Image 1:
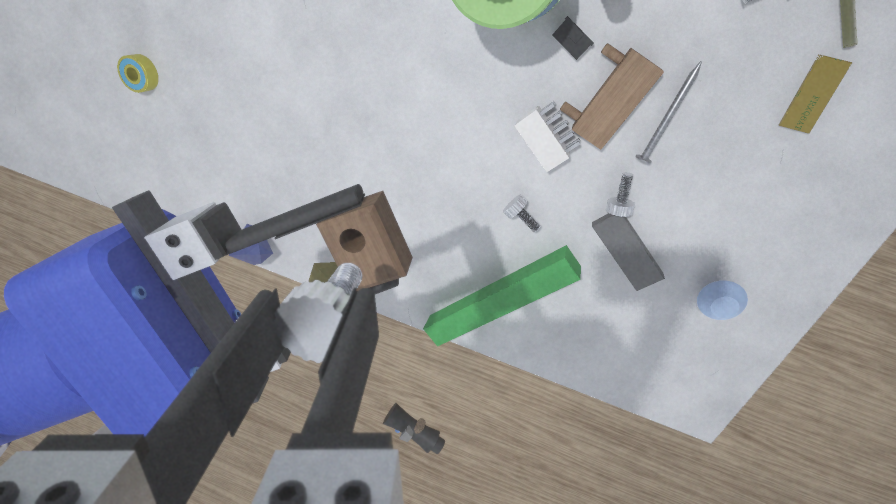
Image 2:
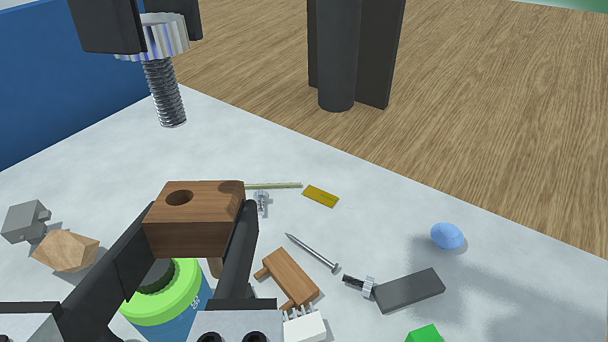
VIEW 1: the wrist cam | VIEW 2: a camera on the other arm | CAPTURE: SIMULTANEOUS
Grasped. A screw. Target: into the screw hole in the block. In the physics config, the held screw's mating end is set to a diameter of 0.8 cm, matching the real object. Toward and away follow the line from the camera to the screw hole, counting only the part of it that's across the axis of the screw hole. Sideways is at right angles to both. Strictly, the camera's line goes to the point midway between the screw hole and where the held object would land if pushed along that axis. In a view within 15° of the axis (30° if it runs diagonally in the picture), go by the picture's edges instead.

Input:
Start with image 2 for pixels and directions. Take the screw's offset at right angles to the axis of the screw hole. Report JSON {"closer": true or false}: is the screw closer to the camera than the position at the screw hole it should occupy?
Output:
{"closer": false}

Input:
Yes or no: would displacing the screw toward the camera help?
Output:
Yes

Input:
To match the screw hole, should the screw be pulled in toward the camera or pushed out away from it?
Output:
Pulled in

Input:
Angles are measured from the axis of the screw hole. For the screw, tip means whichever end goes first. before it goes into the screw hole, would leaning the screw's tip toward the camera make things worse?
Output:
no

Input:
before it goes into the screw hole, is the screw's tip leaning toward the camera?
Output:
no

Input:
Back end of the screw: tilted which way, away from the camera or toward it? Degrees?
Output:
Toward the camera, 3°

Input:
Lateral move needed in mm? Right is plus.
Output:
-3.9 mm

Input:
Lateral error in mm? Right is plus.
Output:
3.9 mm

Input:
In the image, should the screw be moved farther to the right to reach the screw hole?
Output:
No

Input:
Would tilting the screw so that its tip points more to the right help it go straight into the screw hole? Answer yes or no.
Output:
no
